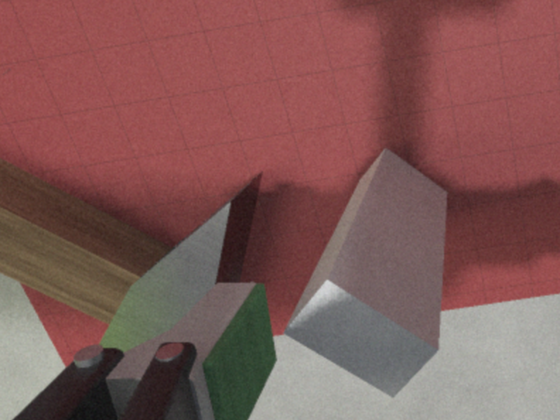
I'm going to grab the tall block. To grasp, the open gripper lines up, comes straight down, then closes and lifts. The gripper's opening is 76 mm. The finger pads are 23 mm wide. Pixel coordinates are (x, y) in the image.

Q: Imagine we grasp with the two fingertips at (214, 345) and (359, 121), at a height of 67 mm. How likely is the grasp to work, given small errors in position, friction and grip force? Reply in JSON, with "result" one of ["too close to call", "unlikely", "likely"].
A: {"result": "too close to call"}
